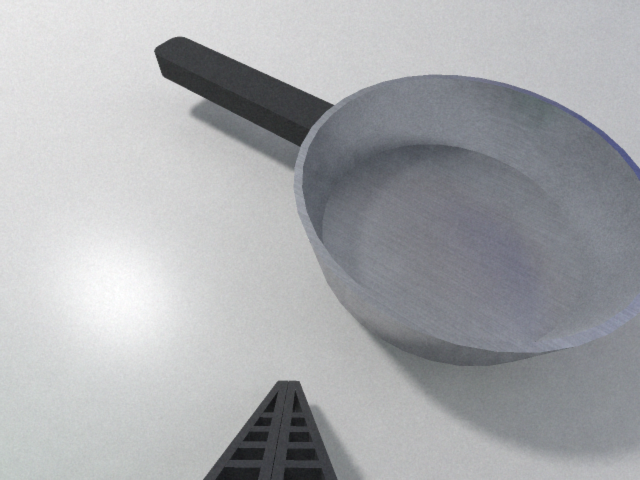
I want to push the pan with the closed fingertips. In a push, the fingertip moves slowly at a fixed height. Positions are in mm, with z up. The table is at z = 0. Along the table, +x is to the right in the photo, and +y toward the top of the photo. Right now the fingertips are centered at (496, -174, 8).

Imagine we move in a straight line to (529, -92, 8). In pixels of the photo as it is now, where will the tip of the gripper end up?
(362, 215)

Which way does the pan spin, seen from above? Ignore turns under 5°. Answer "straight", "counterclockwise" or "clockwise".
clockwise

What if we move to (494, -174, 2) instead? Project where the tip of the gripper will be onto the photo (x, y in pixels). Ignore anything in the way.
(284, 392)
